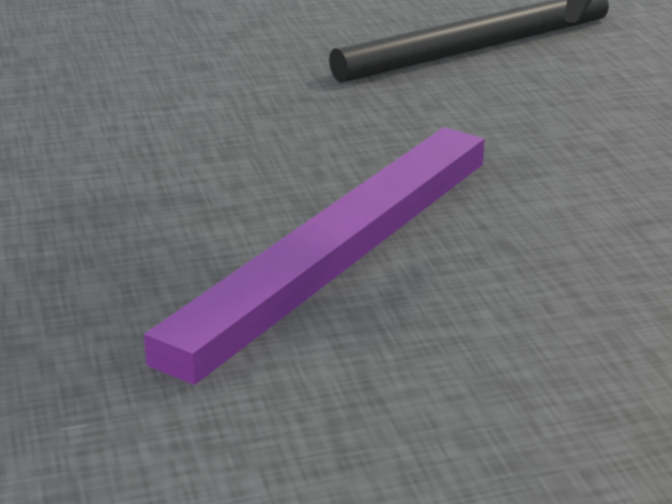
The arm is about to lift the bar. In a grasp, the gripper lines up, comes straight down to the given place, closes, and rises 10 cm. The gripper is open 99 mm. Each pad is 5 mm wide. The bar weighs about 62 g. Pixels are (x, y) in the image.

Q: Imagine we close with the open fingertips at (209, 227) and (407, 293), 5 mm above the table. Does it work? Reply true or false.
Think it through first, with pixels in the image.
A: Way in: clear.
The fingers overlap it by 8 mm from their tips.
Width at the pads: 22 mm
Once gripped, the pads press on it head-on.
Weight: about 62 g
Center of mass: (337, 237), 21 mm horizontally from the middle of where it's gripped
The pads can hold that.
Answer: true
